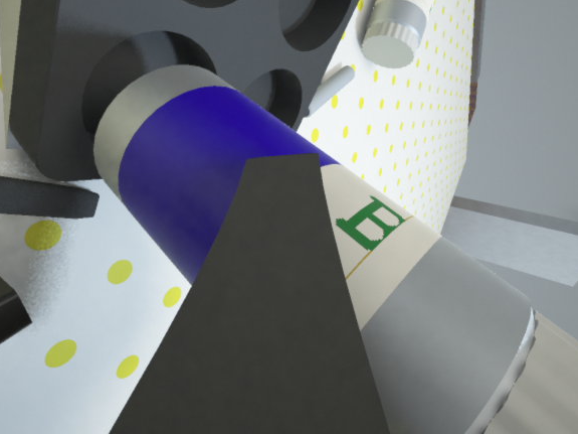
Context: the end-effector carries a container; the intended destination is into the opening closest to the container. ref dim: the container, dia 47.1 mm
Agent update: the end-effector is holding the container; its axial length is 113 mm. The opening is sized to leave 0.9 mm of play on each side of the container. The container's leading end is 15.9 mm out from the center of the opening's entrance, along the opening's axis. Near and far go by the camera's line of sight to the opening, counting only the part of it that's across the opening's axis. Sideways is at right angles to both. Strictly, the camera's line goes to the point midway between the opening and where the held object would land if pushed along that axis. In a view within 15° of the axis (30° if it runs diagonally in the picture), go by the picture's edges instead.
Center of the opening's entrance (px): (160, 104)
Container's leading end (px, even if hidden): (171, 135)
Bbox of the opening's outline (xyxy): [81, 31, 218, 164]
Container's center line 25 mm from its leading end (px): (219, 179)
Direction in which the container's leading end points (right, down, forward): [-0.71, -0.57, 0.41]
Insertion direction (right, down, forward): [-0.72, -0.57, 0.41]
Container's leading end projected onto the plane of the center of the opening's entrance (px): (144, 111)
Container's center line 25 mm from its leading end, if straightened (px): (220, 179)

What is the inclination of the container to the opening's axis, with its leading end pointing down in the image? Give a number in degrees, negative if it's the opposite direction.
0

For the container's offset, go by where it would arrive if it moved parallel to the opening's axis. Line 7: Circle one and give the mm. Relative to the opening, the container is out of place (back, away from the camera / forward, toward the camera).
Forward, toward the camera, 2.5 mm

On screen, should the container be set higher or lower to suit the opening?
higher

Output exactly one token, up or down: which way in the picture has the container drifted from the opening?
down

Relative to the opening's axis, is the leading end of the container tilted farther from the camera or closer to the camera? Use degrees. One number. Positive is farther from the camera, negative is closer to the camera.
0
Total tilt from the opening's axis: 0 degrees
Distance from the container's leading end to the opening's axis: 5.7 mm
